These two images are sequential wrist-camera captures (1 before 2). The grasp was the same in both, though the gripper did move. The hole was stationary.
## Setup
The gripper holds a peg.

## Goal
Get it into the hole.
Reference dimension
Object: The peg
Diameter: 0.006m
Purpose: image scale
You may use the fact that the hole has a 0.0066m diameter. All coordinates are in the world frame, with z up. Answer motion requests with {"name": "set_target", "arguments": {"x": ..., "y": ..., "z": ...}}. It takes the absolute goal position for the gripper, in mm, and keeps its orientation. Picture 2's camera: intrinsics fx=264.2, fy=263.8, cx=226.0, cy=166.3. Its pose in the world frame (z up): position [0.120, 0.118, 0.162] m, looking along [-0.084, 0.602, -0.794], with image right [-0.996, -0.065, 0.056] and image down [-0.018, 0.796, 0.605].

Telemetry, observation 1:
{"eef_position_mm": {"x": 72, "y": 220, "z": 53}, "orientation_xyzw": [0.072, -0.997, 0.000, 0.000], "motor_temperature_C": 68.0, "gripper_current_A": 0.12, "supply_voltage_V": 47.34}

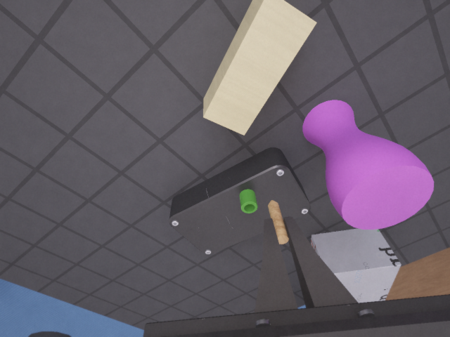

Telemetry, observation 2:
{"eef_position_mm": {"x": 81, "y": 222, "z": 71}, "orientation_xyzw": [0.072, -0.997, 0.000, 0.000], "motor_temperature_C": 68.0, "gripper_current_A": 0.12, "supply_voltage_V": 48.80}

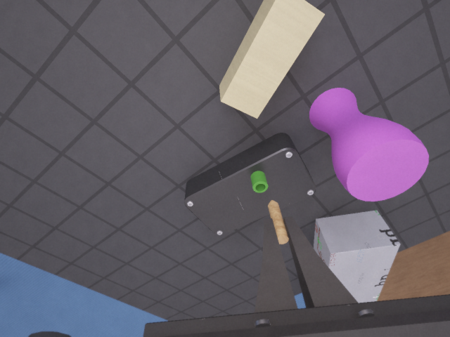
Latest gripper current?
0.12 A
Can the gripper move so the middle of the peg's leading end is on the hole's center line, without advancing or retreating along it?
{"name": "set_target", "arguments": {"x": 83, "y": 230, "z": 71}}
